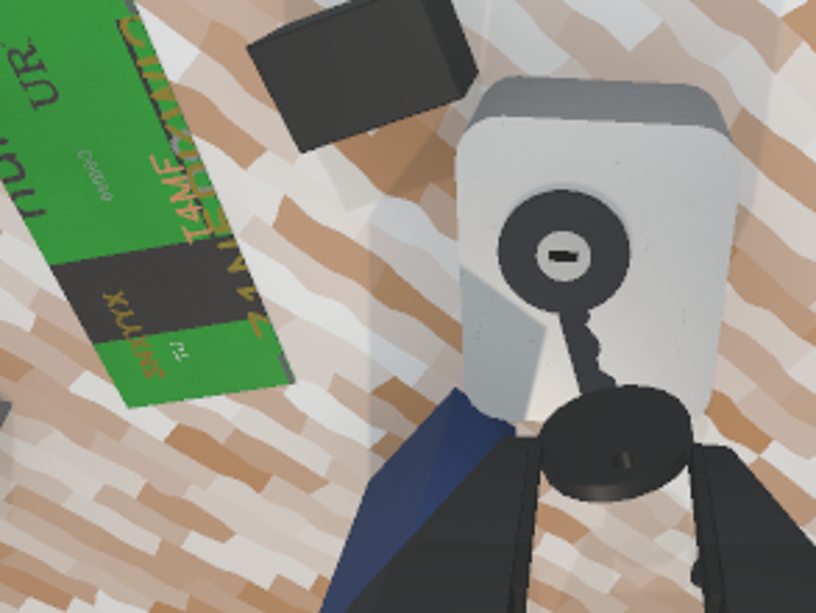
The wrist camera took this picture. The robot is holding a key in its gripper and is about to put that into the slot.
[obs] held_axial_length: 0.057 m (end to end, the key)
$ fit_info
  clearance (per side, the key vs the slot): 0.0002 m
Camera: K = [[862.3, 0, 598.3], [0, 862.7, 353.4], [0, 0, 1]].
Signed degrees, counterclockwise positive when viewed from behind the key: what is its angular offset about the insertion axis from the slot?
+13
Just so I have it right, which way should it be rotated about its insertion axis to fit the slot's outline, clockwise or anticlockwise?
Clockwise
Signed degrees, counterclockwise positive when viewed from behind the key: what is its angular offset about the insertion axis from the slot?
+13
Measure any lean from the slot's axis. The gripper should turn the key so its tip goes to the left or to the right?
So the tip goes to the right.
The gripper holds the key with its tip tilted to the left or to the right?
The tip is tilted to the left.
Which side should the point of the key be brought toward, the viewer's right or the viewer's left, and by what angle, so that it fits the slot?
The viewer's right, 11°
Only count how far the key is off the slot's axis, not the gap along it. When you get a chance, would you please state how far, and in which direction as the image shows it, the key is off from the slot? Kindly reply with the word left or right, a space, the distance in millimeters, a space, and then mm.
right 3 mm
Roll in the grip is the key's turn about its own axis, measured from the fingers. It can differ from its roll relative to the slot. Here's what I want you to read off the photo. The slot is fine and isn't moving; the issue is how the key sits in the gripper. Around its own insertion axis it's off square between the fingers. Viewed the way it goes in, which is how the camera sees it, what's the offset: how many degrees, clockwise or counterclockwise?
13 degrees counterclockwise
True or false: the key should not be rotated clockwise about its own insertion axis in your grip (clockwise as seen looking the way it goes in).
False
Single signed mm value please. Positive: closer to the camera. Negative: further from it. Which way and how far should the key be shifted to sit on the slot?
-1
